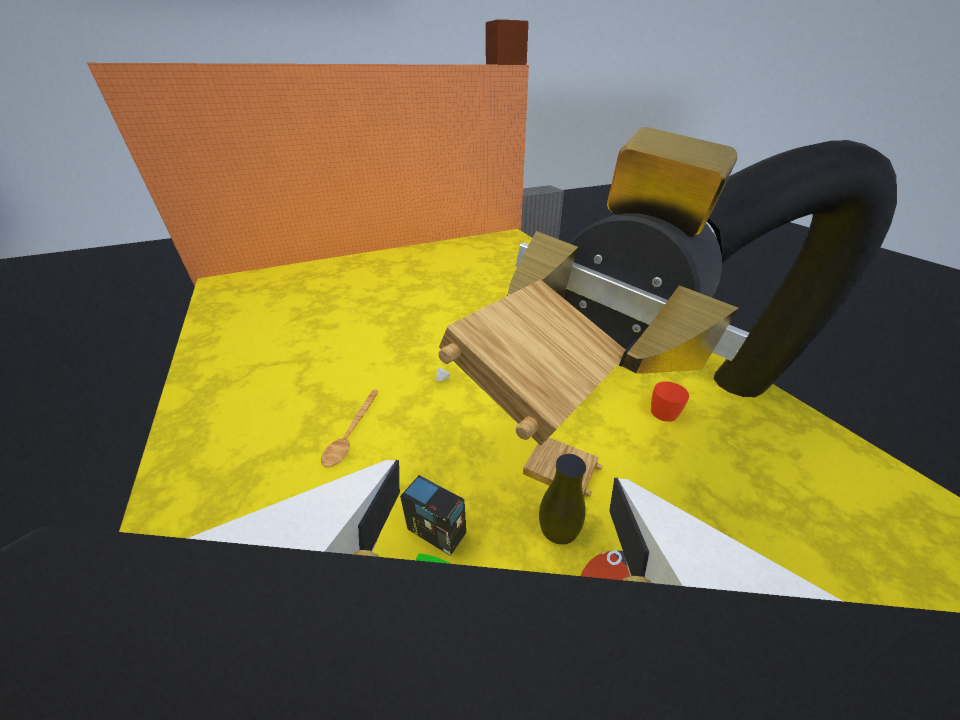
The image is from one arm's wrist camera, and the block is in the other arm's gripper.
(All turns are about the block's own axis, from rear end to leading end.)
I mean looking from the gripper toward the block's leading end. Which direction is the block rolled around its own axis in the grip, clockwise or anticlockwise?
Anticlockwise
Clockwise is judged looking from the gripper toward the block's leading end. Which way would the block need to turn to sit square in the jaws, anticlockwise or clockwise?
Clockwise
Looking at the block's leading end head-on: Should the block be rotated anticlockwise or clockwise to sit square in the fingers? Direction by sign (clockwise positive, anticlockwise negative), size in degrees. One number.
-16
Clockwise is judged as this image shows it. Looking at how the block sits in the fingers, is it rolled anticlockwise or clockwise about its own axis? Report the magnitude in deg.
Clockwise, 16°
